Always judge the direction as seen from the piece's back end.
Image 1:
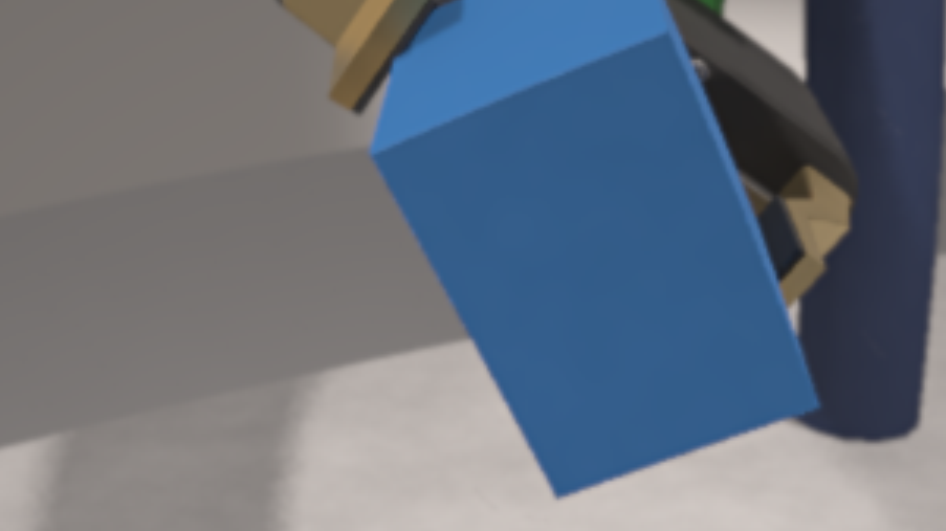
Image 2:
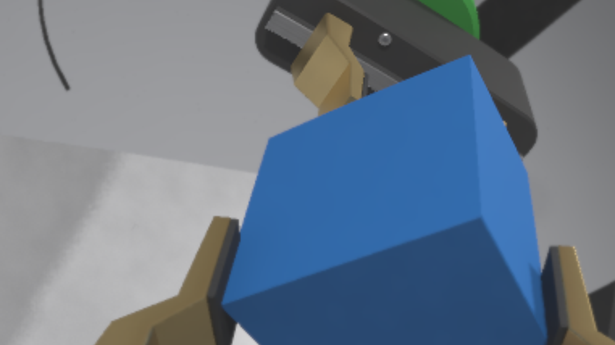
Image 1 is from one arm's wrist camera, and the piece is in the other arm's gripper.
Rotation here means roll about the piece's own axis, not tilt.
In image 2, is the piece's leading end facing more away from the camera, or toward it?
Away
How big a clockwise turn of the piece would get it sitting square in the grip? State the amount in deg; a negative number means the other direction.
31
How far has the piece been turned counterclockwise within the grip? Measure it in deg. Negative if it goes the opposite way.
31
